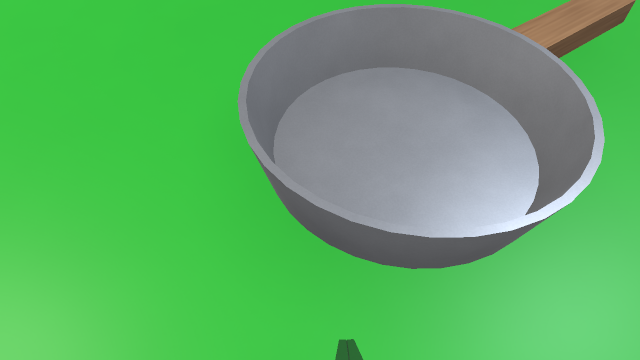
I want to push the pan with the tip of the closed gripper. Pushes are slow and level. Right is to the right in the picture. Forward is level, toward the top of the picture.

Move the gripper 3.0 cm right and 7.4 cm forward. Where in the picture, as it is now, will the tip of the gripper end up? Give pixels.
(410, 180)

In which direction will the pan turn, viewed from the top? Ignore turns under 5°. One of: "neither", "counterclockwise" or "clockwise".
neither
